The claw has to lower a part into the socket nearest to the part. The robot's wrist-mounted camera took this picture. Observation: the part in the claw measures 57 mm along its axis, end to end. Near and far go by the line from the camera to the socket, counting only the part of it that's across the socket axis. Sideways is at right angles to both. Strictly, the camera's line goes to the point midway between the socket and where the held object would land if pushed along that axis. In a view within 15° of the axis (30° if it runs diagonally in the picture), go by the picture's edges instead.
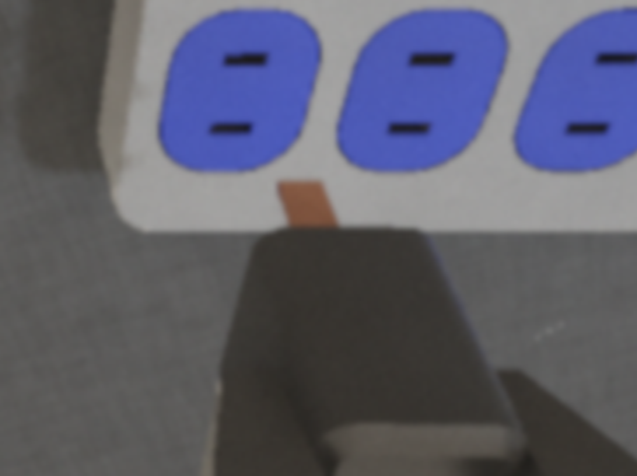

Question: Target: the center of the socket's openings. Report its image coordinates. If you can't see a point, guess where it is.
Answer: (237, 95)
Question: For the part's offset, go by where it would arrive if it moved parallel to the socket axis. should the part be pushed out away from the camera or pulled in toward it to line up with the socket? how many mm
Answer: pulled in toward the camera, 5.1 mm
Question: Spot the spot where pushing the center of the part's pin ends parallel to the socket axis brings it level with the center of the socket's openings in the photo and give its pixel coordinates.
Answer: (246, 120)
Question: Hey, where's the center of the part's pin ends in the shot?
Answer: (287, 217)
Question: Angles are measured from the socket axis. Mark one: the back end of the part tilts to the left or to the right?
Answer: left
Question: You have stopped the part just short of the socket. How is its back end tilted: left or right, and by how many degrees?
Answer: Left, 2.5°
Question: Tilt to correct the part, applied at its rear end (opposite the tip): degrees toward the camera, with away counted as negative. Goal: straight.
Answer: 1.8°
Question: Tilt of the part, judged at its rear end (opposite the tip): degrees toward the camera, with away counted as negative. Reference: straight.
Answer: -1.8°
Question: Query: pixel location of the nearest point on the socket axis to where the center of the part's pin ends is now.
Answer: (279, 191)
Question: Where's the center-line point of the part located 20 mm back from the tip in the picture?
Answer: (320, 309)
